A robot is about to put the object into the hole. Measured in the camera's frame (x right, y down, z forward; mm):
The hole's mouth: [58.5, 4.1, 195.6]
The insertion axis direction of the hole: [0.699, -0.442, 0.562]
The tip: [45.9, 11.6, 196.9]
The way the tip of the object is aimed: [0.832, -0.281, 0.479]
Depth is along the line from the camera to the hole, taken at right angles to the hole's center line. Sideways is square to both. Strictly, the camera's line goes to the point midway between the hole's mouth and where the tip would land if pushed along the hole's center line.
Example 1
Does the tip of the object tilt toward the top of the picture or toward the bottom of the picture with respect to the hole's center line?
down
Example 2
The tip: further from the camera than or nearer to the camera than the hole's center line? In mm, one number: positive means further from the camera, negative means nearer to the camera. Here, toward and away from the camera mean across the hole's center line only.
9
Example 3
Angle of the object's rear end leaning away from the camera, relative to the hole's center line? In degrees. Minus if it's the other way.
2
